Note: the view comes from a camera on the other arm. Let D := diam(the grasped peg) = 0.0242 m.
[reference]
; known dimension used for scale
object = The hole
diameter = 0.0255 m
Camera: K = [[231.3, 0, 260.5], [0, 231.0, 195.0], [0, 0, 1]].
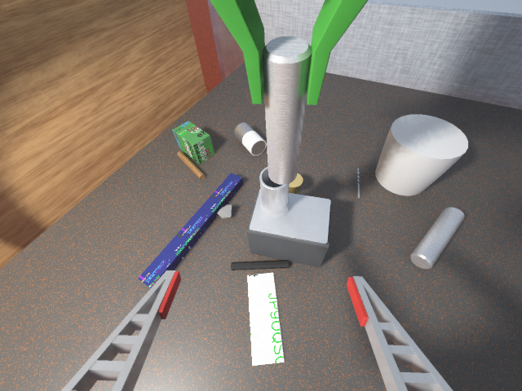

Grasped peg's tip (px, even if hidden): (282,174)
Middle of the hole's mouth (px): (274,176)
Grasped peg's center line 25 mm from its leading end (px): (283,154)
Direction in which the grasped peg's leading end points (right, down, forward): [0.06, 0.54, 0.84]
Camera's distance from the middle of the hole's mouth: 22.8 cm
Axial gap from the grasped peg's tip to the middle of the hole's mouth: 0.0253 m
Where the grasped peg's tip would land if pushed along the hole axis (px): (281,190)
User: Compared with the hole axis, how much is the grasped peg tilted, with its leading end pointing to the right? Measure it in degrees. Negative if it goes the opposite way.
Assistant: 0
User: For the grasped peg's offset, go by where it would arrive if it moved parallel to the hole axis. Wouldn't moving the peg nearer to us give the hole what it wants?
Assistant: No
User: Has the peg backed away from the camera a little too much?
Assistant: No
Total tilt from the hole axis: 0 degrees
